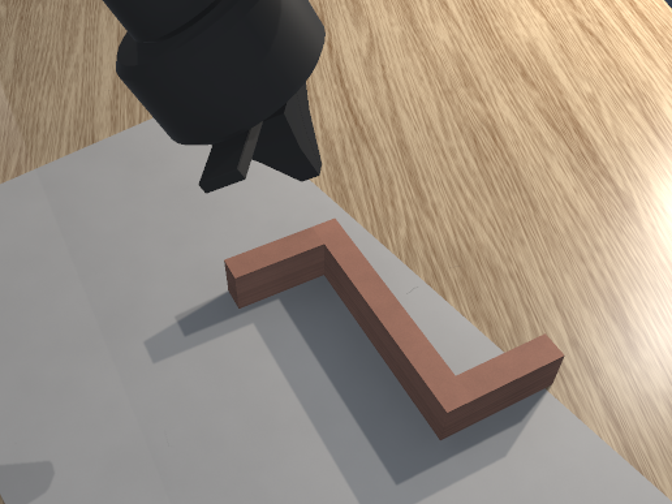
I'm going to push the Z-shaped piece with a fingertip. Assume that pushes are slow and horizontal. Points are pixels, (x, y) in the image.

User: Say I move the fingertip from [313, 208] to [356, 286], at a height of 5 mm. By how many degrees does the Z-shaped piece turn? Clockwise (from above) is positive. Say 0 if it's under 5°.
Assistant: 0

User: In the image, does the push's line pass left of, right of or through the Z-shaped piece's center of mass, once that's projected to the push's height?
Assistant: Through it

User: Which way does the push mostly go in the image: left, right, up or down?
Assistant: down
